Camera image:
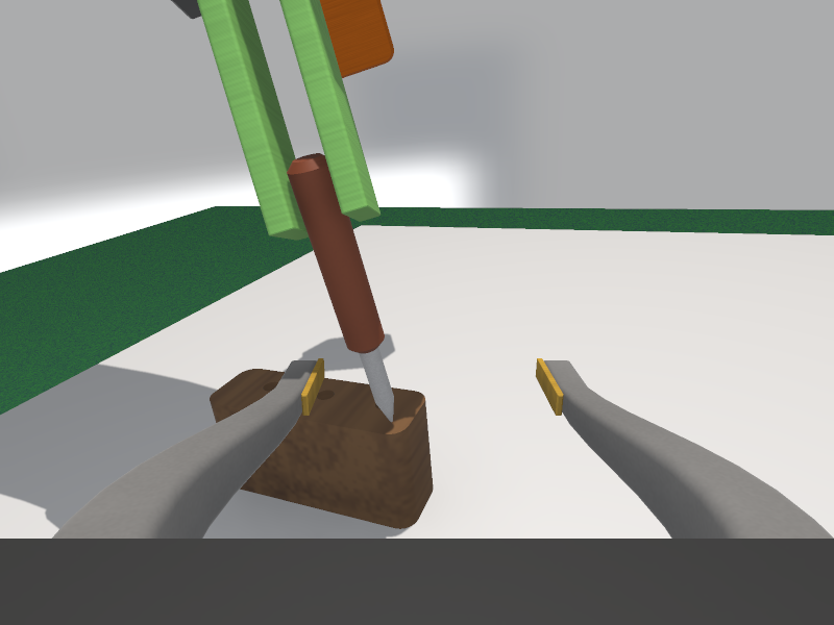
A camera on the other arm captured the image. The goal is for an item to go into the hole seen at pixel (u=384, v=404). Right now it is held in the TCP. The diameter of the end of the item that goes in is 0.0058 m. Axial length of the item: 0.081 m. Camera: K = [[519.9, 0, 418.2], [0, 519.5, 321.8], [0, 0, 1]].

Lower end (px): [391, 421]
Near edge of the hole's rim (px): [385, 409]
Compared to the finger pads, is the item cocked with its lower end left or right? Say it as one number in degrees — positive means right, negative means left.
-4
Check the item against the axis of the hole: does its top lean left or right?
Left
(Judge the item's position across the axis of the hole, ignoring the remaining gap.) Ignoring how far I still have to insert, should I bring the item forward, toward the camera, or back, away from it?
I should bring it back.
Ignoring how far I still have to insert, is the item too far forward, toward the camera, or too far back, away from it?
It's too far forward.
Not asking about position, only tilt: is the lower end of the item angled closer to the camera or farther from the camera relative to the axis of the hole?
Farther
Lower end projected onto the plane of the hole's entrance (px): [391, 423]
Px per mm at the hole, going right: 3.1
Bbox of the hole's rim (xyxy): [375, 399, 394, 409]
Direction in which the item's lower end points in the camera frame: [0.22, 0.85, 0.49]
